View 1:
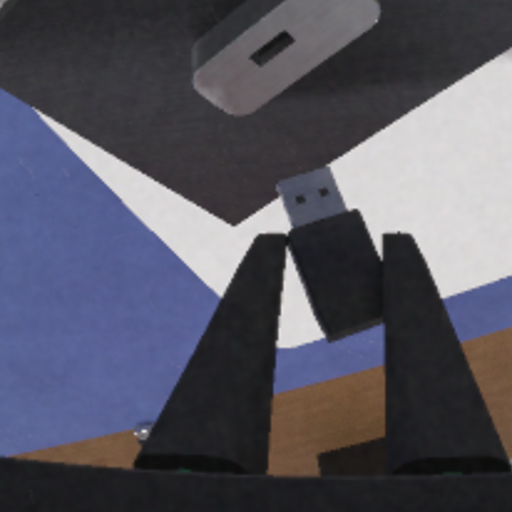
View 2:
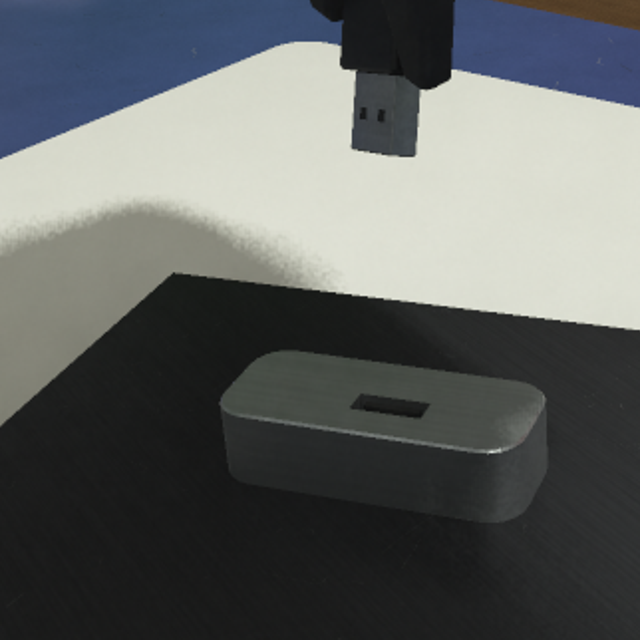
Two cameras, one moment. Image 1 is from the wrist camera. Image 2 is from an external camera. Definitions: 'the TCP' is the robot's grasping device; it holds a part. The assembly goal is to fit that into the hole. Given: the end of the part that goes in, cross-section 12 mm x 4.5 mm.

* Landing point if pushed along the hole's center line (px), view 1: (283, 58)
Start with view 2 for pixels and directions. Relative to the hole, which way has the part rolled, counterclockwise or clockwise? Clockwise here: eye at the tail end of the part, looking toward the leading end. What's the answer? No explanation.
Clockwise
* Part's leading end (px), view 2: (382, 153)
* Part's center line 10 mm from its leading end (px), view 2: (387, 86)
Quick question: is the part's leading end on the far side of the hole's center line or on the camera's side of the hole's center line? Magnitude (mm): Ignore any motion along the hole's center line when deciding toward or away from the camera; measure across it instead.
4.1 mm to the far side
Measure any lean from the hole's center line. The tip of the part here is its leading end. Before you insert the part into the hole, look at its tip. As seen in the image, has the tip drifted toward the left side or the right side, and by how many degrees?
The left side, 8 degrees
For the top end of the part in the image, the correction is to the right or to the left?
left
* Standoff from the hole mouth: 41.8 mm
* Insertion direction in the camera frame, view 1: [-0.16, -0.79, 0.59]
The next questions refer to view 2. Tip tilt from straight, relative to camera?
19° toward the camera.
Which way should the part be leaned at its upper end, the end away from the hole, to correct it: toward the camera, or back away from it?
Toward the camera
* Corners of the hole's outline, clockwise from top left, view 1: (248, 57), (284, 29), (296, 40), (260, 67)
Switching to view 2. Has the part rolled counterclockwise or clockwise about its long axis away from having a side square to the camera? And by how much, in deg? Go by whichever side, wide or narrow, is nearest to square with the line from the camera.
31 degrees counterclockwise
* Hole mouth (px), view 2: (390, 406)
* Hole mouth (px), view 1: (272, 48)
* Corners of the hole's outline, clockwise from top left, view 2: (360, 393), (431, 403), (420, 418), (348, 408)
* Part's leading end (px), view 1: (303, 177)
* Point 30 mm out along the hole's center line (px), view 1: (284, 129)
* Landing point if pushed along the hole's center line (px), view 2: (401, 391)
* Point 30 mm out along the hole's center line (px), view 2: (376, 236)
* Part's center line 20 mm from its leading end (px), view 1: (335, 259)
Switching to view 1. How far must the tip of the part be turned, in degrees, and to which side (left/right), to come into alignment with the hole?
11 degrees, right
